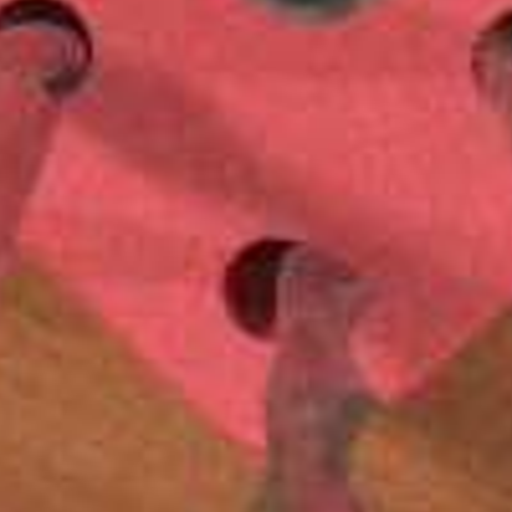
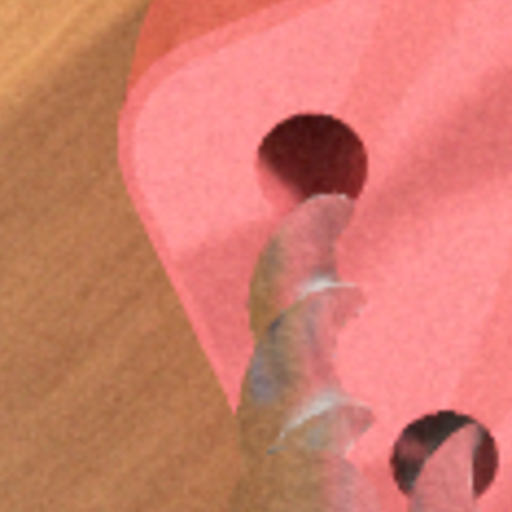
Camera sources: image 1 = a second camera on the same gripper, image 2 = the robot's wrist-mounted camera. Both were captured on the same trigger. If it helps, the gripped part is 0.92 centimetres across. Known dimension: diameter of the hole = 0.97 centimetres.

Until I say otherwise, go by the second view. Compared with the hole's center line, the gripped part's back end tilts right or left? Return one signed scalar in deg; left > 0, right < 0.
0.9

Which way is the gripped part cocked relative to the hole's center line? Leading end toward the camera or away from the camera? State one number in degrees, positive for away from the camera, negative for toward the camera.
3.2

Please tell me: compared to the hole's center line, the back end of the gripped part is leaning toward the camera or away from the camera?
toward

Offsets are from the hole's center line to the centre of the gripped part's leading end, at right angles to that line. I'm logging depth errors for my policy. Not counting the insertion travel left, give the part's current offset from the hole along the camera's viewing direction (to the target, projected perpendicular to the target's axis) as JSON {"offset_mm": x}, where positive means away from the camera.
{"offset_mm": 5.0}

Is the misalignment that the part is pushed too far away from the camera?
Yes
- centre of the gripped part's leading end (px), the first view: (329,279)
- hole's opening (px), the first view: (275,290)
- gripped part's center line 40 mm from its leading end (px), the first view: (321,473)
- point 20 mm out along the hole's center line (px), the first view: (276,367)
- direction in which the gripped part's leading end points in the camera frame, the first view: [0.04, -0.33, 0.94]
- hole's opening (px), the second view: (311,166)
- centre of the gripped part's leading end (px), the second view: (309,229)
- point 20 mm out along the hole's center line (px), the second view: (315,252)
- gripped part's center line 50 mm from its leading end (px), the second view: (305,469)
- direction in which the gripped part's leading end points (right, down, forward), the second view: [0.02, -0.25, 0.97]
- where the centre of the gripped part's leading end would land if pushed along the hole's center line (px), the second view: (308,222)
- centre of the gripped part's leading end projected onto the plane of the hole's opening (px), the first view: (329,274)

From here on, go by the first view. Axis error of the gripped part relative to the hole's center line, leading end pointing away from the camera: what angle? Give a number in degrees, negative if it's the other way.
-1.9

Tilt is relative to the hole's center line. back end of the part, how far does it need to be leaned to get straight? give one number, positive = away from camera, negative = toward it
-1.9°
